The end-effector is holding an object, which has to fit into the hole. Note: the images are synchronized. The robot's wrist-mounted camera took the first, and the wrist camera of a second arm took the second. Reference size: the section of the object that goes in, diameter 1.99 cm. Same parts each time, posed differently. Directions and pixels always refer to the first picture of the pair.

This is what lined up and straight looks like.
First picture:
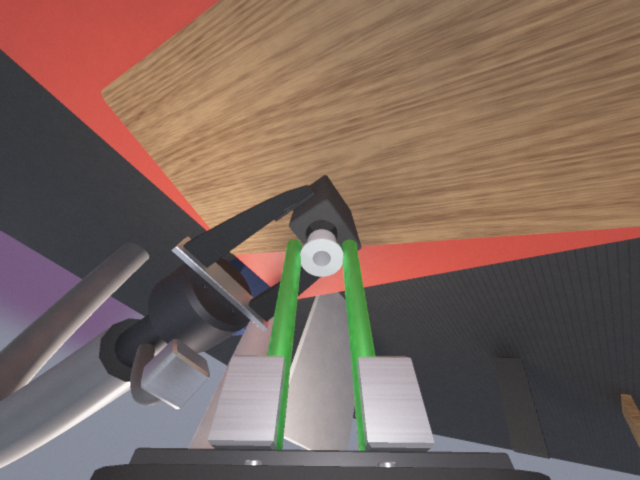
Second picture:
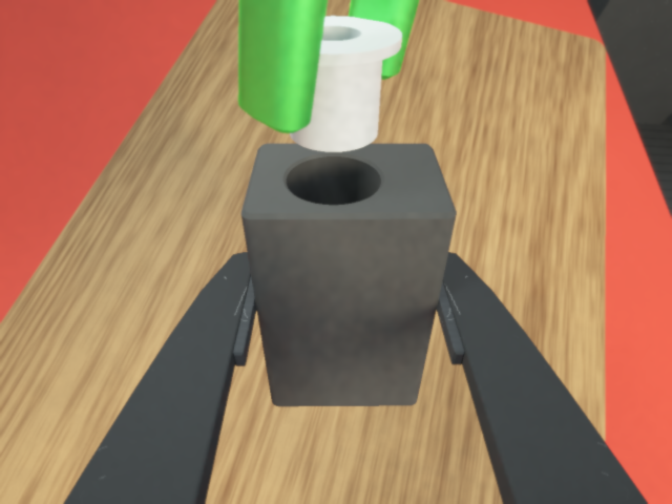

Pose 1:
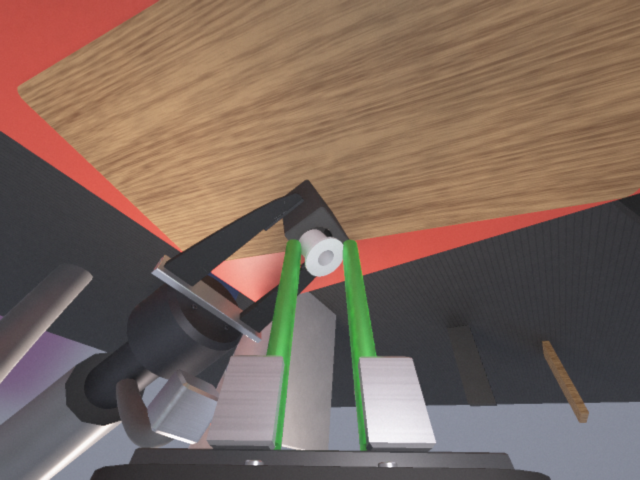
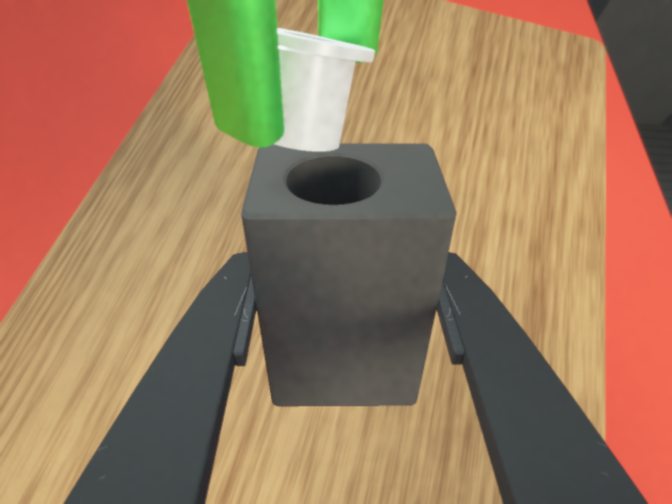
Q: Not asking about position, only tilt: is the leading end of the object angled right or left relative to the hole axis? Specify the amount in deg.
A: 16 degrees left
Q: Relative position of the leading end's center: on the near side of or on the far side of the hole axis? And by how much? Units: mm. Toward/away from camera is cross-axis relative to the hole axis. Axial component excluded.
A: 7.4 mm to the near side

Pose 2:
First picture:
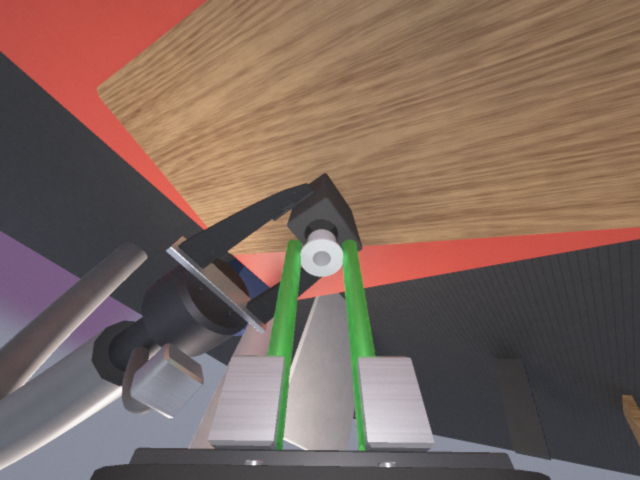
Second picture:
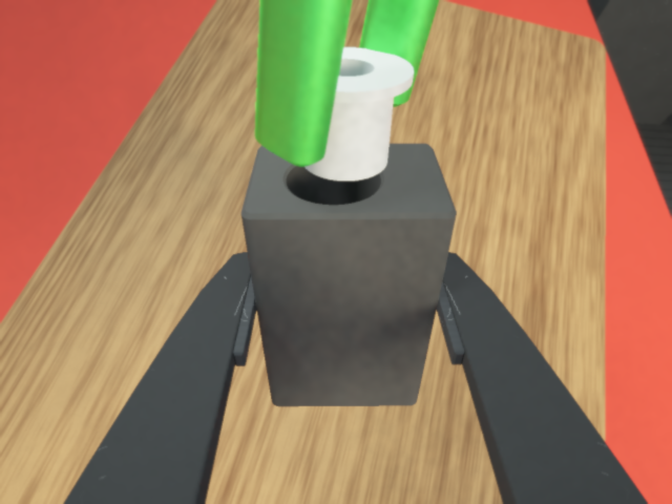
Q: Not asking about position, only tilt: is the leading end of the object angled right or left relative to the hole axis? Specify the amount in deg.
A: 0 degrees
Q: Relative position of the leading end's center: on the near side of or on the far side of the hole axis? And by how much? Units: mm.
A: 3.0 mm to the far side
